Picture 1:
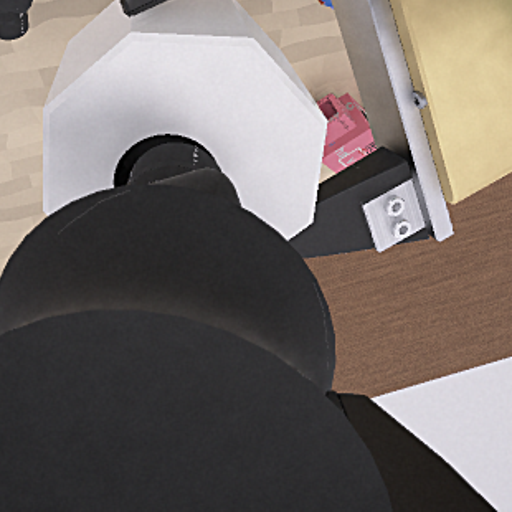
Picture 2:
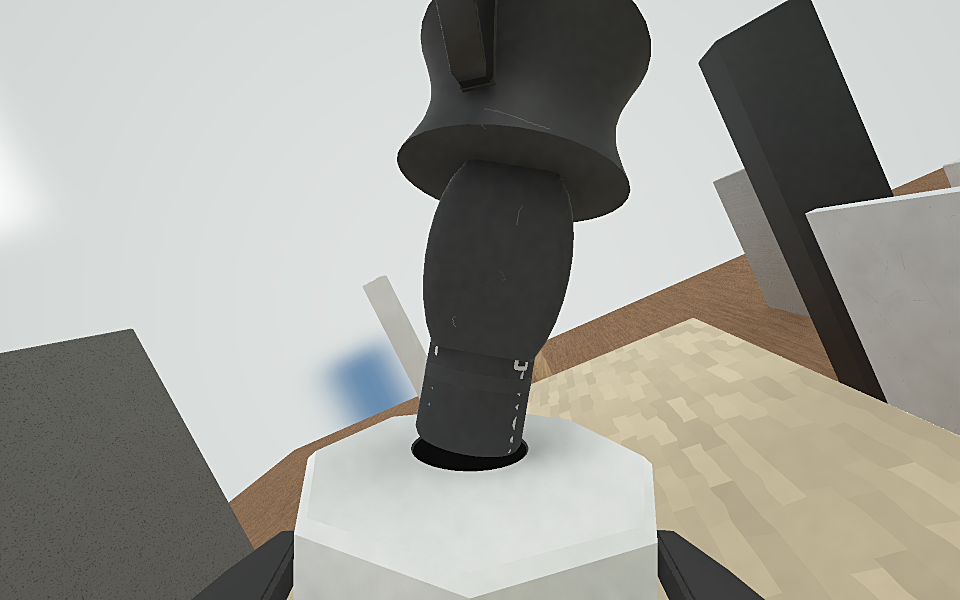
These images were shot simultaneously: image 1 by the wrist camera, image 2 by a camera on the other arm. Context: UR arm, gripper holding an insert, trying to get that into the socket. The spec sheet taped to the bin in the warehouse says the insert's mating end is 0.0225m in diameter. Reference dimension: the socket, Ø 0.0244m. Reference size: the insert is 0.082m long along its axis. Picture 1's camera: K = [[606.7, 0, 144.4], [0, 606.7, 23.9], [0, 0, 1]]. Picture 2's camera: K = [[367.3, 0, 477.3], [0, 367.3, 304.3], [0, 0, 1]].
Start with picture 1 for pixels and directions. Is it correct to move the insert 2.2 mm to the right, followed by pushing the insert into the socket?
Not yet. That move goes the wrong way. Tilt the insert's rear end 5 degrees to the right and 8 degrees further from the camera, pivoting on its tip. Shift the insert 2.2 mm to the left. Then guide it straight in.
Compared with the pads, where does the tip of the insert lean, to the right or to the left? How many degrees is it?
6 degrees right
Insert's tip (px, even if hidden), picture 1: (176,187)
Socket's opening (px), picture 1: (167,182)
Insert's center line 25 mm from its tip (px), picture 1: (170,242)
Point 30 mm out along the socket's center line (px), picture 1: (173,269)
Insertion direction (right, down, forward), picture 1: [0.00, -0.29, 0.96]
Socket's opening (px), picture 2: (469,445)
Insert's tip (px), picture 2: (467,436)
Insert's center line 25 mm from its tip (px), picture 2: (487,320)
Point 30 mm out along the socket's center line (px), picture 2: (470,307)
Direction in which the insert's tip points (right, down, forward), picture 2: [-0.17, 0.98, -0.05]
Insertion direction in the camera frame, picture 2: [-0.01, 1.00, 0.00]
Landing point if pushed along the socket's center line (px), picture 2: (467,449)
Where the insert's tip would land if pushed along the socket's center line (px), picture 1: (176,181)
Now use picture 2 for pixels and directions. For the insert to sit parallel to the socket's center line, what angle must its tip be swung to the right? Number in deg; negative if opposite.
9
